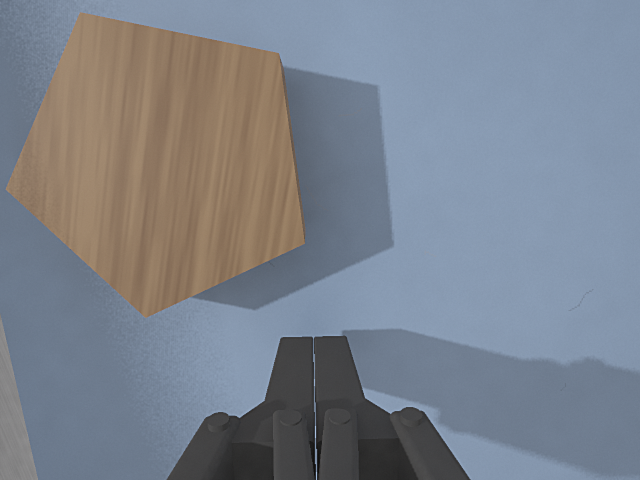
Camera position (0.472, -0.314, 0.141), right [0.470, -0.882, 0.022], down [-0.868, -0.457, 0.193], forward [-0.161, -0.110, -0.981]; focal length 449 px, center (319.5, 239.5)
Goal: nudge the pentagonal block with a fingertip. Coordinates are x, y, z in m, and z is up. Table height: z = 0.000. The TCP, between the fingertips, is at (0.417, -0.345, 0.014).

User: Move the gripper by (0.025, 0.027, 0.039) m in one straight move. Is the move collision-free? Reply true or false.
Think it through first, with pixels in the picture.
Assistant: Path of the gripper's tip: (314, 364) to (256, 293)
Height above the table: 0.014 m to 0.053 m
Nothing is in the way.
Answer: true

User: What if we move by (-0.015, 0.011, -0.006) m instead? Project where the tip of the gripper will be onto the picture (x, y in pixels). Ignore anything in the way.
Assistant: (261, 377)

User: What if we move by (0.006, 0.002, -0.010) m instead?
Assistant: (318, 331)

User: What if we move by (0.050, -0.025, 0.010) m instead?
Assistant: (482, 266)

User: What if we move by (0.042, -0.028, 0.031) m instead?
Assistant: (511, 328)
